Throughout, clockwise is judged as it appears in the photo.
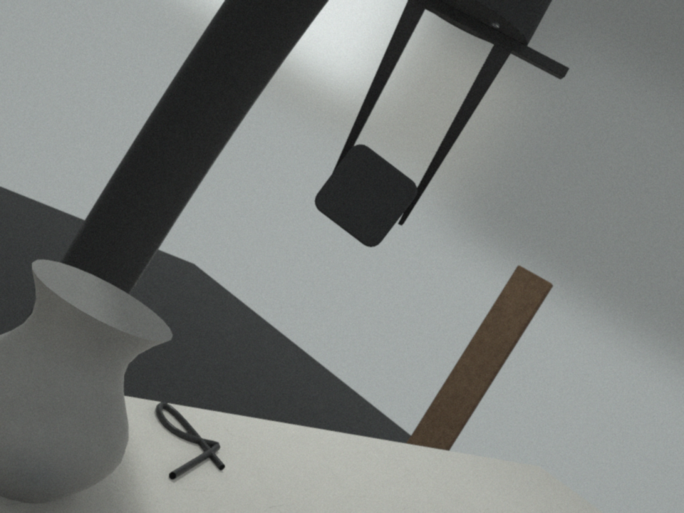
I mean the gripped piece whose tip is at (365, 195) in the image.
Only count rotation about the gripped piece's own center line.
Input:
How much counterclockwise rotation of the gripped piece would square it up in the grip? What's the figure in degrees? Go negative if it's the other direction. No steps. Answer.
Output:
9

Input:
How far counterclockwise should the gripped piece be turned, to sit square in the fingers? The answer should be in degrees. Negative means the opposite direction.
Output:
9
